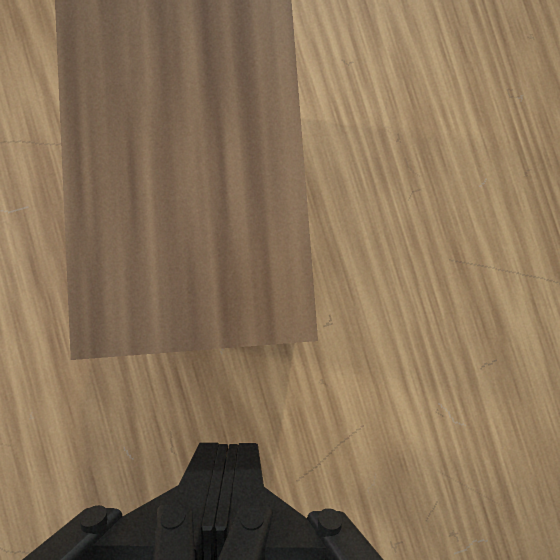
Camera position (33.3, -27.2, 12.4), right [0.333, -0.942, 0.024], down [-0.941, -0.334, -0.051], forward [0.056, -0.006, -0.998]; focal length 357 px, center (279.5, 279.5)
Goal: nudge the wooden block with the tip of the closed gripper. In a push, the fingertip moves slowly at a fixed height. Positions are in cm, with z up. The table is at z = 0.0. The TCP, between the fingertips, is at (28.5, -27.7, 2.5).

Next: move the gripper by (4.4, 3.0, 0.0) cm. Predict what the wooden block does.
It slides, and turns clockwise by about 10° (seen from above).
